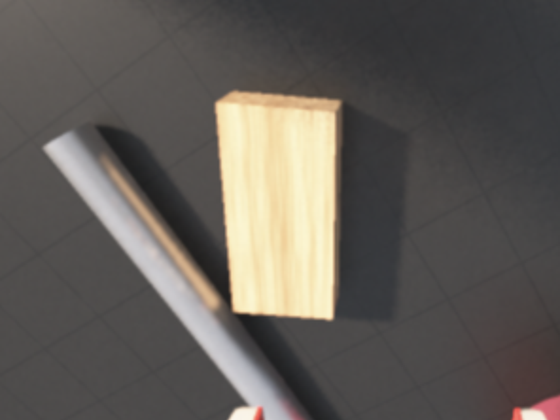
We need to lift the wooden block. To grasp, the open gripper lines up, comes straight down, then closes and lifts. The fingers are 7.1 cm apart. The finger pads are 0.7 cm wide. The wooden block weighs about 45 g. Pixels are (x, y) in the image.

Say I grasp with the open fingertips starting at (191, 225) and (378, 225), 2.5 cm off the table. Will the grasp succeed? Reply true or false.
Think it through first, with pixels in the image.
Way in: clear.
Between the pads: nothing. They close 0.3 cm short of it.
Answer: false
